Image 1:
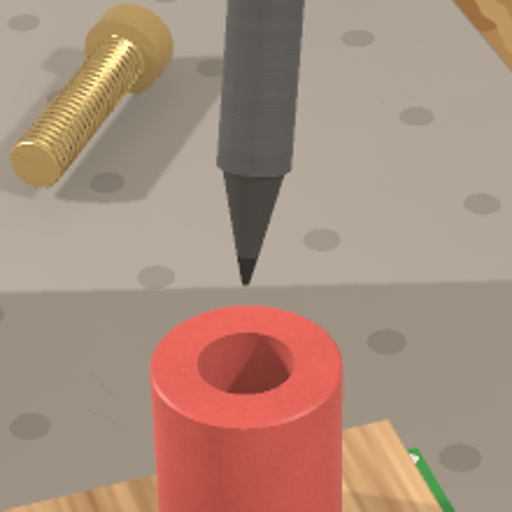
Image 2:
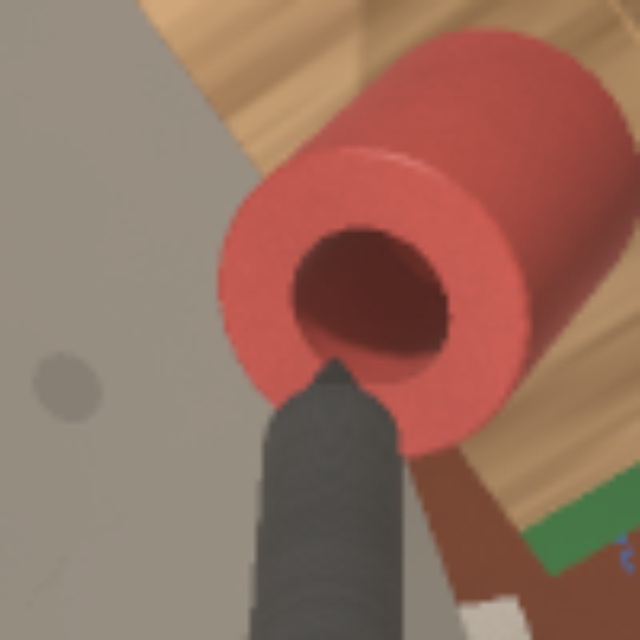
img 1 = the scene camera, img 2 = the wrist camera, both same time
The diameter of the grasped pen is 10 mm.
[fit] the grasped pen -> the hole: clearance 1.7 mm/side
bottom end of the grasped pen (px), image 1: (245, 284)
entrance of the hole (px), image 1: (246, 363)
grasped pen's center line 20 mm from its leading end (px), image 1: (255, 140)
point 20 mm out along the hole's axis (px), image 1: (242, 245)
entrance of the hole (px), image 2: (370, 306)
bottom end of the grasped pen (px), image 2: (334, 362)
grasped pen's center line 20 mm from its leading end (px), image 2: (331, 466)
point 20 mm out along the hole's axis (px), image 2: (279, 401)
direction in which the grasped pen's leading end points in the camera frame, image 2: [0.00, -0.31, 0.95]
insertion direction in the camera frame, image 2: [0.33, -0.31, 0.89]
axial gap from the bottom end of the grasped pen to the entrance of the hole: 12.4 mm
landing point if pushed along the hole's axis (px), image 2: (388, 305)
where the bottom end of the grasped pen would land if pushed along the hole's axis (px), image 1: (247, 355)
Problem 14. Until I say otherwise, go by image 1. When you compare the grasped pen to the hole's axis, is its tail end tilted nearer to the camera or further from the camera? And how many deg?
18.9 degrees further
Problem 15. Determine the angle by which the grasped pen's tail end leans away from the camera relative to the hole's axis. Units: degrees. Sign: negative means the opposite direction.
18.9
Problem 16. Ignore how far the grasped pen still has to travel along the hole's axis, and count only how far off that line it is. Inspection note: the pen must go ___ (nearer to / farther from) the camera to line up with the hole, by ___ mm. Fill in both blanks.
Nearer to, 1.6 mm
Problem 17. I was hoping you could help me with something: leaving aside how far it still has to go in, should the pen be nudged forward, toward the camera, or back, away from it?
forward
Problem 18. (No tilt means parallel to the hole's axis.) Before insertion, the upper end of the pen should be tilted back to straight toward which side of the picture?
Left
